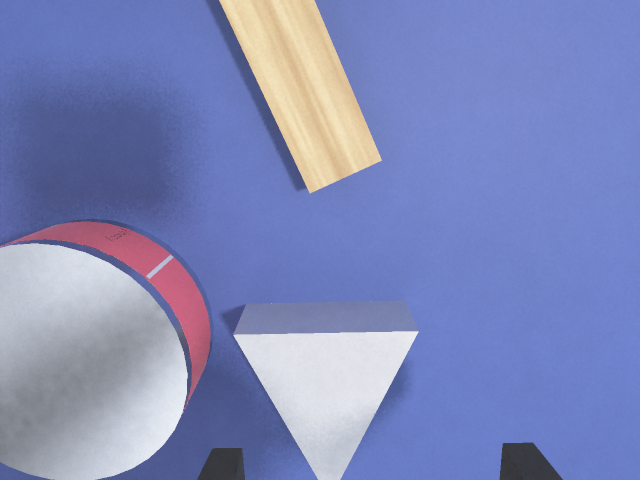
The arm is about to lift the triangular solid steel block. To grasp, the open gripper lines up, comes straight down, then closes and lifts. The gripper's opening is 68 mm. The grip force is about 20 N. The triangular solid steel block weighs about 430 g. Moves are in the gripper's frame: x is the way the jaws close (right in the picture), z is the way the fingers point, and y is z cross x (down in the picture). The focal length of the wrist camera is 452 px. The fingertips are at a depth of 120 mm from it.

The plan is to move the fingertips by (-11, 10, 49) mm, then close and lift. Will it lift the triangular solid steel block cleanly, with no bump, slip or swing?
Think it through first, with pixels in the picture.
Open fingertips: (239, 397) and (420, 394)
Their height above the table: 14 mm
Way in: clear.
The fingers overlap it by 13 mm from their tips.
Width at the pads: 38 mm
Once gripped, the pads press on it about 25° from head-on.
Weight: about 430 g
Center of mass: (326, 371), 10 mm horizontally from the middle of where it's gripped
The pads can hold that.
Answer: Yes.
